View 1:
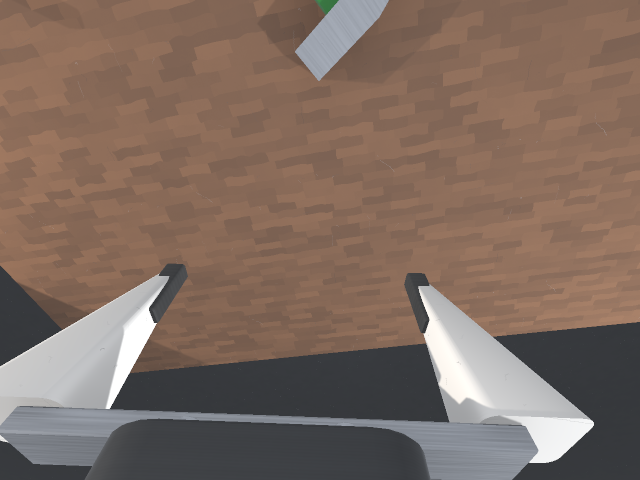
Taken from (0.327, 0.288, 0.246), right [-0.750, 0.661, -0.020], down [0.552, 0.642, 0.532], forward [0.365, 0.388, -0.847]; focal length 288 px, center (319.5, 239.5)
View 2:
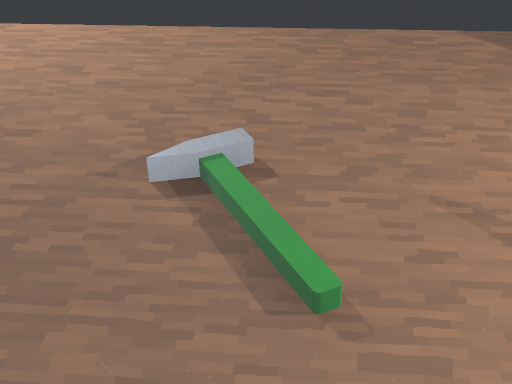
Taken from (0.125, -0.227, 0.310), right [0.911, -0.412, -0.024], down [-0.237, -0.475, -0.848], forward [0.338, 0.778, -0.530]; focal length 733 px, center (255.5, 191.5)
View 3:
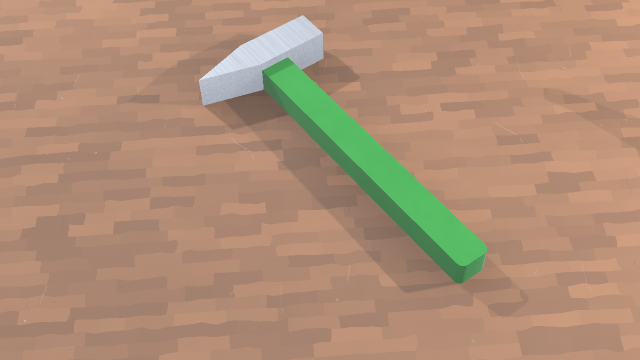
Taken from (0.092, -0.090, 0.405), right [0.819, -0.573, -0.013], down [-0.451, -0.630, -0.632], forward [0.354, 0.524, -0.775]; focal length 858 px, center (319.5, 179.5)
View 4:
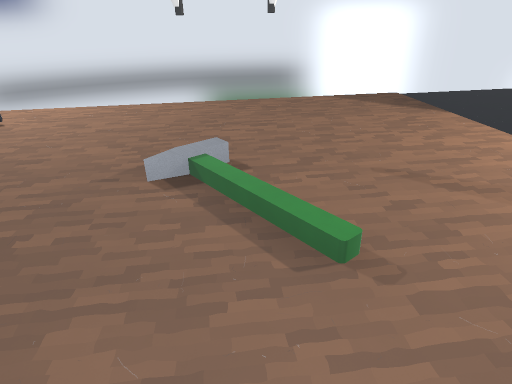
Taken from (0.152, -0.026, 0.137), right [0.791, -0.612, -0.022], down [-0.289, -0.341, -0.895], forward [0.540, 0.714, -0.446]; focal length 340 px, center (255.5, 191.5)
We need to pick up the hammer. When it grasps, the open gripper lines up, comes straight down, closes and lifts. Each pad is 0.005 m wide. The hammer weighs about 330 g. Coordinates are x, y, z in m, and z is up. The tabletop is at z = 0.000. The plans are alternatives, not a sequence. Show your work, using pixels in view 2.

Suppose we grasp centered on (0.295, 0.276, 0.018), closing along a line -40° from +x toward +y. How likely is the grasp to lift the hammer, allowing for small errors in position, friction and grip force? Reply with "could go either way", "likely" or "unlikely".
Open fingertips: (146, 146) and (257, 159)
Their height above the table: 0.018 m
Way in: clear.
The fingers overlap it by 0.005 m from their tips.
Width at the pads: 0.035 m
Once gripped, the pads press on it about 10° from head-on.
Weight: about 330 g
Center of mass: (214, 162), 0.017 m horizontally from the middle of where it's gripped
The pads can hold that.
Answer: likely

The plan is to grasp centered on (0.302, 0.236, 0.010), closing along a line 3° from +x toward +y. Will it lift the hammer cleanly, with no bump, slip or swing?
Open fingertips: (170, 197) and (281, 166)
Their height above the table: 0.010 m
Way in: clear.
The fingers overlap it by 0.007 m from their tips.
Width at the pads: 0.020 m
Once gripped, the pads press on it head-on.
Weight: about 330 g
Center of mass: (214, 162), 0.032 m horizontally from the middle of where it's gripped
The pads can hold that.
Answer: Yes
